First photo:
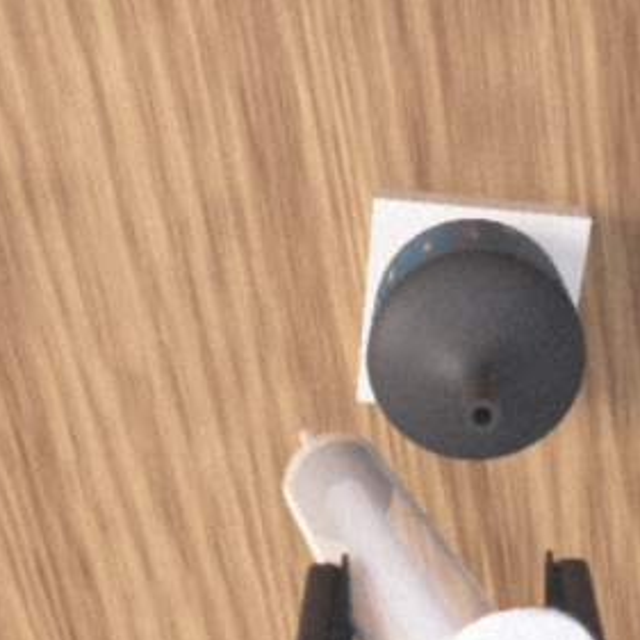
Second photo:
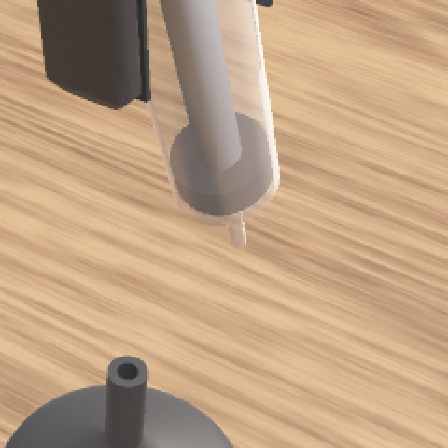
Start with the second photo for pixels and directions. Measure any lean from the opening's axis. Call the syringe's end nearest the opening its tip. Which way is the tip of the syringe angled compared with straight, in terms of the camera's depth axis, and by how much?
Away from the camera, 16°

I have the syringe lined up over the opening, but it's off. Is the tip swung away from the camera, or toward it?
Away from the camera.

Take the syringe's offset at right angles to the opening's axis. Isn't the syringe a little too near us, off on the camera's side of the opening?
No

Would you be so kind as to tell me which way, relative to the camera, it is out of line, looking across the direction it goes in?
Away from the camera

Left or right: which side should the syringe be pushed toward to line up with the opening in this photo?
left

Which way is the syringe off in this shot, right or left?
It's off to the right.

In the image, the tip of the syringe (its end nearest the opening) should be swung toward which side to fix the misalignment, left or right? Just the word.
left

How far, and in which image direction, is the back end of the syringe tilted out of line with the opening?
12° to the left
